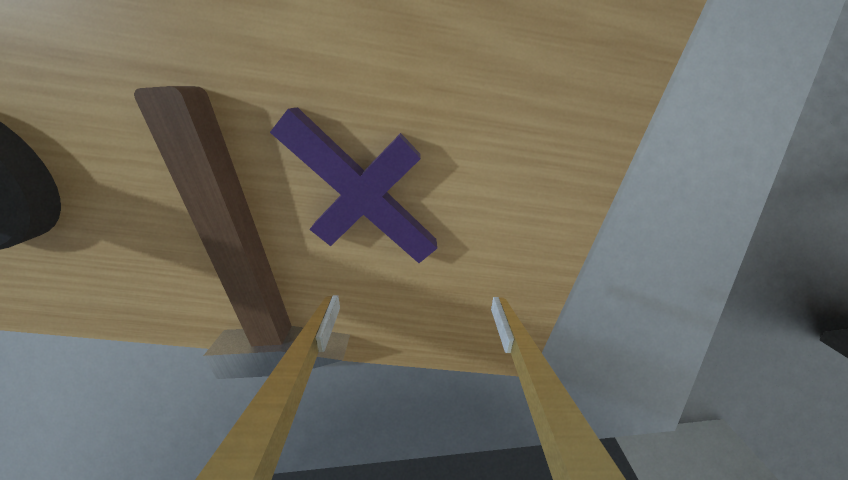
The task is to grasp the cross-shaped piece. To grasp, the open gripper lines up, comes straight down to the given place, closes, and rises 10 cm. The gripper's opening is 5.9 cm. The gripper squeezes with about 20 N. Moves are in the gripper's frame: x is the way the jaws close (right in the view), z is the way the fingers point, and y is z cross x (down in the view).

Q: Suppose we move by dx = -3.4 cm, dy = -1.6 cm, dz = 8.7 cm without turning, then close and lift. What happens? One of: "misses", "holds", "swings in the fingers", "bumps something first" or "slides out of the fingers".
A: holds
